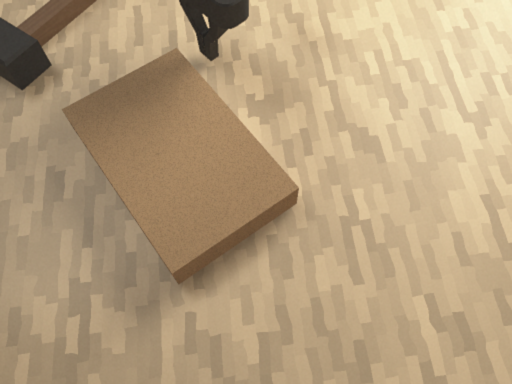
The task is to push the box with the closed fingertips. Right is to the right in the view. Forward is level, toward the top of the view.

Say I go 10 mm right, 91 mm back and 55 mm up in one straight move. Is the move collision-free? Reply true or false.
true
